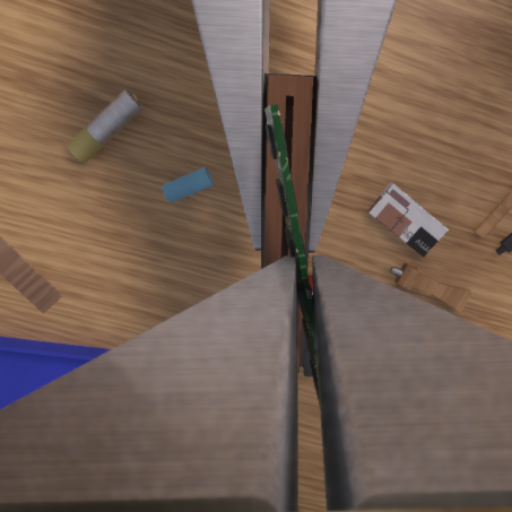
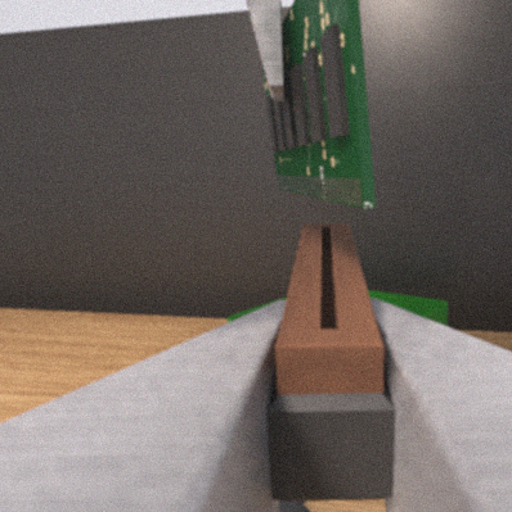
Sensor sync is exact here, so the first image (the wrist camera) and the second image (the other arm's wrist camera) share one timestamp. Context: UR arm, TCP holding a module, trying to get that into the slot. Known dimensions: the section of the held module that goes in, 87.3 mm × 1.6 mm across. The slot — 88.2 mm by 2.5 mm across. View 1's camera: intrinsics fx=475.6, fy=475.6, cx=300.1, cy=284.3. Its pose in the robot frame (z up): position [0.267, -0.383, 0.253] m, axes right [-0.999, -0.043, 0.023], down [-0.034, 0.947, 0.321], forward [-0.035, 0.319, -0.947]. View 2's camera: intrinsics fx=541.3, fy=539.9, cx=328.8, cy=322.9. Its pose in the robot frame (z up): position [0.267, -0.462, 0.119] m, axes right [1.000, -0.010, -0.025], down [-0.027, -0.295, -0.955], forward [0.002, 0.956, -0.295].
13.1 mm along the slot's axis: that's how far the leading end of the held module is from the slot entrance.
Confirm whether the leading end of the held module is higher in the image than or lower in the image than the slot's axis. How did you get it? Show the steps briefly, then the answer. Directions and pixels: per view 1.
Leading end at [294, 257], slot at [285, 237]
Gap along the axis ≈ 13.1 mm
Pushed straight in, it lands at [294, 248]
Its miss has a component of 10.4 px down in the image
Scale that way ≈ 2.95 px/mm
Offset = 10.4 / 2.95 = 3.5 mm
=> lower

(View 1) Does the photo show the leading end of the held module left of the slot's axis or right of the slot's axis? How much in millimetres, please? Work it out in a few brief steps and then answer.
Leading end at [294, 257], slot at [285, 237]
Gap along the axis ≈ 13.1 mm
Pushed straight in, it lands at [294, 248]
Its miss has a component of 9.7 px right
Scale that way ≈ 3.0 px/mm
Offset = 9.7 / 3.0 = 3.2 mm
=> right, 3.2 mm

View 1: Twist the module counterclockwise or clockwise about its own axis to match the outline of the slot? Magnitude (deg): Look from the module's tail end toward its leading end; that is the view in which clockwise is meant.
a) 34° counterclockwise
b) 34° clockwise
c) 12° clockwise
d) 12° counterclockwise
c

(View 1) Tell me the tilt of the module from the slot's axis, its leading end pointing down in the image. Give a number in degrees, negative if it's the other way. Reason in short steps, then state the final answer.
Leading end at [294, 257]
30 mm back along its center line: [306, 289]
If it were straight, that would be at [295, 285]
The difference has a component of 4.8 px down in the image
At about 3.85 px/mm, that's 4.8 / 3.85 = 1.2 mm
Its tail end leans asin(1.2 / 30) = 2° that way, so its leading end points up in the image
=> -2

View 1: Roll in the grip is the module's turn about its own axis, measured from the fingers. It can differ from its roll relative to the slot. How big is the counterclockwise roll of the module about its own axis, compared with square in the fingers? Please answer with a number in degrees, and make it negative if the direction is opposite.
8

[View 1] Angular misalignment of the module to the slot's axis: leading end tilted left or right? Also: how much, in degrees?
left, 5°

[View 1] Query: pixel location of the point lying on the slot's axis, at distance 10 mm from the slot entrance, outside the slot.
[284, 243]

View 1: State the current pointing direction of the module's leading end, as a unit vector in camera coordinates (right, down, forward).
[-0.11, -0.32, 0.94]

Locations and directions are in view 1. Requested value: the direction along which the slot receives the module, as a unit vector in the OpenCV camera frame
[-0.01, -0.29, 0.96]

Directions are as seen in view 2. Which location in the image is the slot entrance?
[327, 259]

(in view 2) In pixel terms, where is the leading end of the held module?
[310, 195]

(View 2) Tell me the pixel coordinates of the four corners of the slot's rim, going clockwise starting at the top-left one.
[321, 227], [330, 227], [338, 325], [320, 326]

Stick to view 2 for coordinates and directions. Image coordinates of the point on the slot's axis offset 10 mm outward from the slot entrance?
[326, 212]

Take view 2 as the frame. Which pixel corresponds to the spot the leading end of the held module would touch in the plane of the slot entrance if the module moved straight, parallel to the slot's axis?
[311, 256]

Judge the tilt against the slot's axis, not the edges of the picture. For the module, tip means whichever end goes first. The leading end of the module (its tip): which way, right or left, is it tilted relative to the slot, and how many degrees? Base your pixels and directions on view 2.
Right, 5°

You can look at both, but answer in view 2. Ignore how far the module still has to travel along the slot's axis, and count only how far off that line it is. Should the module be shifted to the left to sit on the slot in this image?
No

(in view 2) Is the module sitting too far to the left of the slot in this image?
Yes
